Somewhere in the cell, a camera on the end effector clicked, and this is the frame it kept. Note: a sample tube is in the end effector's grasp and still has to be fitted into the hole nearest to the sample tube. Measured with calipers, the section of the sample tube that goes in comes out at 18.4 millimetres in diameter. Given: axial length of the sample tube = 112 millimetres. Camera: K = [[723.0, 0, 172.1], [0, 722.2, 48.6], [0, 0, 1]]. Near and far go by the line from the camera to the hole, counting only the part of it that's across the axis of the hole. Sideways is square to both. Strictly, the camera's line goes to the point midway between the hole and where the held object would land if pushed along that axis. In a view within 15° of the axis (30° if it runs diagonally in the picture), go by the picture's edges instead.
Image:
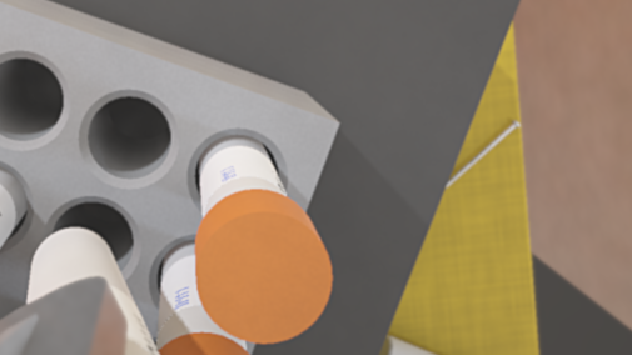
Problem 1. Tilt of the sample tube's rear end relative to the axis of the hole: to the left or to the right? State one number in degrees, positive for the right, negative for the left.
6
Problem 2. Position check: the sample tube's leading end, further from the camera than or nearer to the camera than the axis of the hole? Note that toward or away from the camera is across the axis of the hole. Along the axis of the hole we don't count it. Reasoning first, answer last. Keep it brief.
Tip at [73, 269], hole at [91, 244]
Gap along the axis ≈ 19.6 mm
Pushed straight in, it lands at [85, 238]
Its miss has a component of 3.5 px nearer to the camera
Scale that way ≈ 3.88 px/mm
Offset = 3.5 / 3.88 = 0.9 mm
Answer: Nearer
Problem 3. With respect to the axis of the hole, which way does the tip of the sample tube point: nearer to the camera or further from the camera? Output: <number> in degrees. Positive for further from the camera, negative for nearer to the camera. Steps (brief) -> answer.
Tip at [73, 269]
10 mm back along its center line: [74, 278]
If it were straight, that would be at [65, 287]
The difference has a component of 10.8 px nearer to the camera
At about 4.61 px/mm, that's 10.8 / 4.61 = 2.3 mm
Its rear end leans asin(2.3 / 10) = 13° that way, so its tip points further from the camera
Answer: 13
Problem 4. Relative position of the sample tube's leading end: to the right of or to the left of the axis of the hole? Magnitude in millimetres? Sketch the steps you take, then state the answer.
Tip at [73, 269], hole at [91, 244]
Gap along the axis ≈ 19.6 mm
Pushed straight in, it lands at [85, 238]
Its miss has a component of 7.8 px to the left
Scale that way ≈ 4.0 px/mm
Offset = 7.8 / 4.0 = 2.0 mm
Answer: Left, 2.0 mm
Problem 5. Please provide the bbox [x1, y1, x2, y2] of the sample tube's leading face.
[35, 231, 110, 307]
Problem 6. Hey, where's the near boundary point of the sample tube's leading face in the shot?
[86, 233]
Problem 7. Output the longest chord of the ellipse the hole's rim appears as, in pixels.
84 px
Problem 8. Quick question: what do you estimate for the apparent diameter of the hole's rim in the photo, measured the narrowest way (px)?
81 px
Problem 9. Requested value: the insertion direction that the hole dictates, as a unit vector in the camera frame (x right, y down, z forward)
[0.02, -0.08, 1.00]
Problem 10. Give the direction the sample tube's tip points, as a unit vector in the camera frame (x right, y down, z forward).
[-0.17, 0.10, 0.98]
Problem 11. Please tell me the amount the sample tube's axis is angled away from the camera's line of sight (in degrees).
11°
